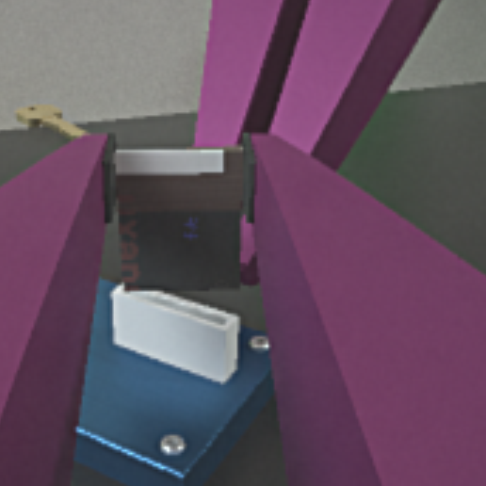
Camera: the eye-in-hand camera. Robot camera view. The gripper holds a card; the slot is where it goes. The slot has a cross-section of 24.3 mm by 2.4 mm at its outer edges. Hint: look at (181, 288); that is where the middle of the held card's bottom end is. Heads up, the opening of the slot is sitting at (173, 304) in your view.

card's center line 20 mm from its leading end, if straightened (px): (181, 202)
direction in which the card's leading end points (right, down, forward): [0.02, 0.94, 0.35]
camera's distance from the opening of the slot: 15.7 cm
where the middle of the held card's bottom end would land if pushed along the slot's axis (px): (181, 302)
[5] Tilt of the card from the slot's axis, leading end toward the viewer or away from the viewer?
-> away
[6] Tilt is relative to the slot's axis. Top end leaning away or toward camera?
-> toward
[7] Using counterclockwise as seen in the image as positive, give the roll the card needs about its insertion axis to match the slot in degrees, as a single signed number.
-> -31
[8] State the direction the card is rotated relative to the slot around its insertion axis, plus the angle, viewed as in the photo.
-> counterclockwise, 31°
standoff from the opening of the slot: 4 mm
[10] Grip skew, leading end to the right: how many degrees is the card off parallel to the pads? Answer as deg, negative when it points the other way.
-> 1
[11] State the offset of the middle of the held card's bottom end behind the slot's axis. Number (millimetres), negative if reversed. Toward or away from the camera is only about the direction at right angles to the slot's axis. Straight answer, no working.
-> 1
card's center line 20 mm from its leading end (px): (179, 204)
